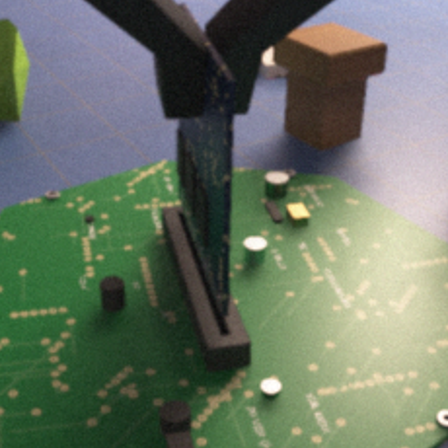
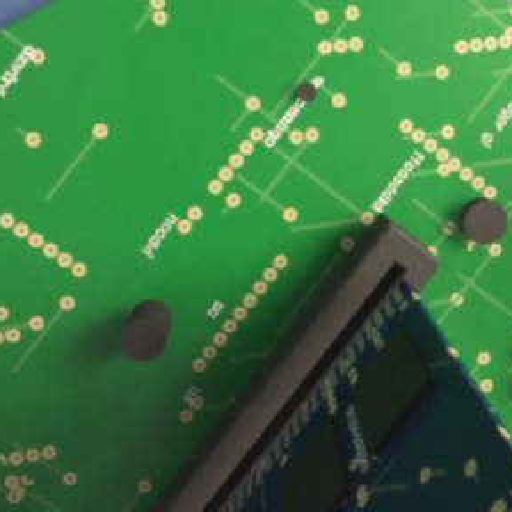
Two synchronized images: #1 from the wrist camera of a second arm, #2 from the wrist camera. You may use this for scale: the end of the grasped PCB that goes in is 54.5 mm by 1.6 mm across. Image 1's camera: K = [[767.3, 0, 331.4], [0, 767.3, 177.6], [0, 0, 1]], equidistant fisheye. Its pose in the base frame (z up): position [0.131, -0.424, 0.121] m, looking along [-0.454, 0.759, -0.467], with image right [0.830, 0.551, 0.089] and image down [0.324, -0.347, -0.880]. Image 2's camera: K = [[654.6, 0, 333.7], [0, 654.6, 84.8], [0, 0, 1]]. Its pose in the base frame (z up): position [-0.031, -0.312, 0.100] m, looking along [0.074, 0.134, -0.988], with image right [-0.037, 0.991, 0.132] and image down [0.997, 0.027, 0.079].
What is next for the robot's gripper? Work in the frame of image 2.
It's lined up and straight, so slide it straight in.
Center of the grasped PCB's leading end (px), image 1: (200, 250)
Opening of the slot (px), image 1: (200, 266)
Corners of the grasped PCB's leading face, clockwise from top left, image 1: (178, 198), (184, 198), (228, 314), (221, 315)
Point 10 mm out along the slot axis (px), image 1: (200, 233)
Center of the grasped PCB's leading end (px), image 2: (284, 439)
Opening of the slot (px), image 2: (283, 417)
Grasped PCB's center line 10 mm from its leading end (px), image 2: (289, 489)
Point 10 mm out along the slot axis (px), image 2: (287, 461)
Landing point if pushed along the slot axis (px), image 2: (282, 417)
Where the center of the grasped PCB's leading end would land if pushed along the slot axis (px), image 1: (200, 266)

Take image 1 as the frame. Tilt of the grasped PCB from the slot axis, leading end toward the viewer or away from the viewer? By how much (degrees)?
0°
